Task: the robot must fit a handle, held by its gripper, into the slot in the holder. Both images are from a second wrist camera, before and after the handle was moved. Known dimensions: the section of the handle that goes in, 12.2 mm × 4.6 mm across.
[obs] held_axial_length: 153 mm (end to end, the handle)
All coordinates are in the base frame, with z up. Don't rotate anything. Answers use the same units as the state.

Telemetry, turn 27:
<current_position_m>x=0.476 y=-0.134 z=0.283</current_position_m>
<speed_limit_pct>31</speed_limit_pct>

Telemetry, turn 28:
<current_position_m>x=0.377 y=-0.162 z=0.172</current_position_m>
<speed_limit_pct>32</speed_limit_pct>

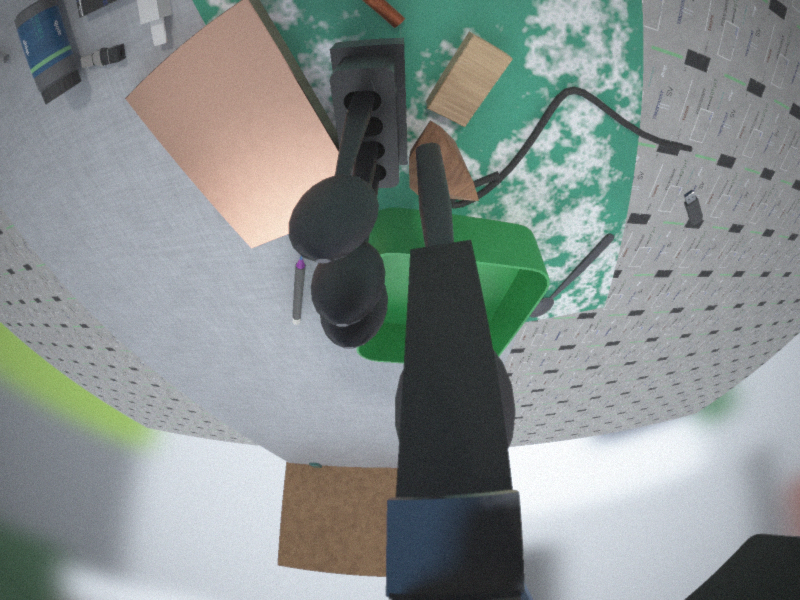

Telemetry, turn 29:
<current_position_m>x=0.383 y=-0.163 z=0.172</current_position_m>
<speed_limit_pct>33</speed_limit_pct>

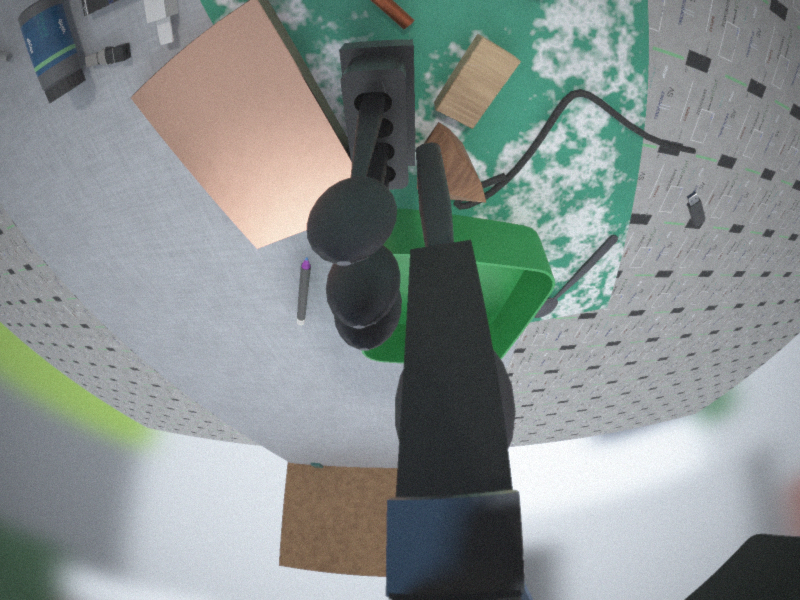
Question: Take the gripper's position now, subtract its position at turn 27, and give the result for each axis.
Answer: x=-0.093 y=-0.029 z=-0.111
